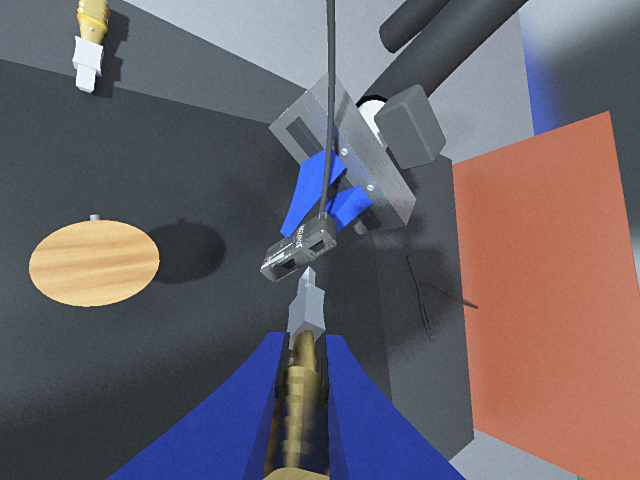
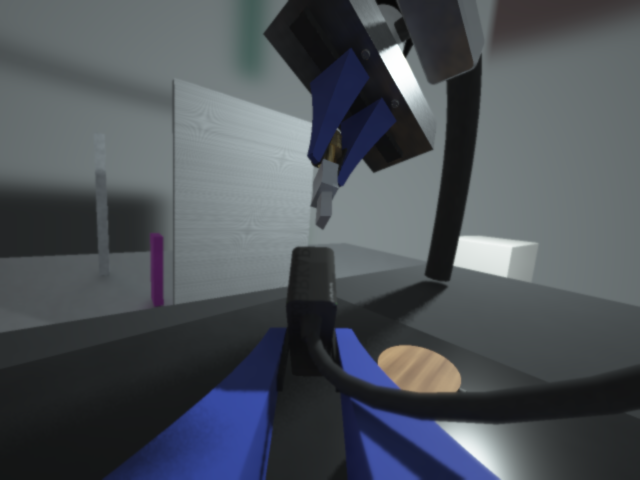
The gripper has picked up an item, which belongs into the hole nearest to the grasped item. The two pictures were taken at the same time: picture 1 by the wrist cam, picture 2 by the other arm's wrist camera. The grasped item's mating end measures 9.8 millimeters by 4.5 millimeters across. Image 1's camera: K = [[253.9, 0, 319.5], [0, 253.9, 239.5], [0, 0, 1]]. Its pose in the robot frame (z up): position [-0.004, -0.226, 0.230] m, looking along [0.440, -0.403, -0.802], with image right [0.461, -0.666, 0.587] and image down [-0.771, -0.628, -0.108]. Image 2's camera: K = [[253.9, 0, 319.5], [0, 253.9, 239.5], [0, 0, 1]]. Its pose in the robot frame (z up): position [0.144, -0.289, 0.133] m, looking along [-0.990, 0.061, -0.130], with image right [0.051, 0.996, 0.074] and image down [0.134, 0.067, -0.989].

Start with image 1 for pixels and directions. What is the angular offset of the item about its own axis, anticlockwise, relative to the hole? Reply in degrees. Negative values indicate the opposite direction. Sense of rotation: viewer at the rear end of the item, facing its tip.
19
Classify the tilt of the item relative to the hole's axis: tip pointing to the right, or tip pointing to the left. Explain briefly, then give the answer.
Tip at x=308, y=274
50 mm back along its center line: x=301, y=372
If it were straight, that would be at x=294, y=380
The difference has a component of 6.0 px to the right
At about 3.15 px/mm, that's 6.0 / 3.15 = 1.9 mm
Its rear end leans asin(1.9 / 50) = 2° that way, so its tip points to the left
So: left
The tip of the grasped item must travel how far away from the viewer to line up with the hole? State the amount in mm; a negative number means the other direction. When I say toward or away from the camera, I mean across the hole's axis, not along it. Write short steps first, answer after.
Image 1: tip at x=308, y=274, hole at x=318, y=247
Image 2: tip at x=322, y=221, hole at x=312, y=261
Let g be the gap along the axis, d the offset away from image 1's camera, and s the offset to the right in image 1
s ≈ -3.6 mm
In image 1 it looks 13.5 mm out along the axis: 0.6 g + 0.8 d + 0.02 s = 13.5
In image 2 it looks 17.4 mm out along the axis: 0.73 g - 0.48 d + 0.49 s = 17.4
Solving: g = 25.1 mm, d = -1.8 mm
So: 1.8
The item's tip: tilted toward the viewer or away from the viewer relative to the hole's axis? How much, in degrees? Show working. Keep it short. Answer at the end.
If it were straight, the item would be seen about 43° from end-on
It's seen about 38° from end-on
Its rear end leans 43 - 38 = 5° toward the viewer, so its tip points away from the viewer
So: 5 degrees away
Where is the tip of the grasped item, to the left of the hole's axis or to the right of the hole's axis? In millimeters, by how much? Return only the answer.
3.6 mm left
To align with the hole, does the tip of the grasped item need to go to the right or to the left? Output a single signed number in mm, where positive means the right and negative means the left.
3.6
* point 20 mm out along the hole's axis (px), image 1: x=315, y=270
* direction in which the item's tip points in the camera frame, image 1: [0.00, -0.50, 0.87]
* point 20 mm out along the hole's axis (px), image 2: x=313, y=226
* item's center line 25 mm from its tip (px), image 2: x=324, y=187
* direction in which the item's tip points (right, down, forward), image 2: [-0.05, 0.74, -0.68]
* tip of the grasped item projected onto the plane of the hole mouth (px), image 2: x=323, y=264
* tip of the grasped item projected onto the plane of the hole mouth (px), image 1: x=311, y=243
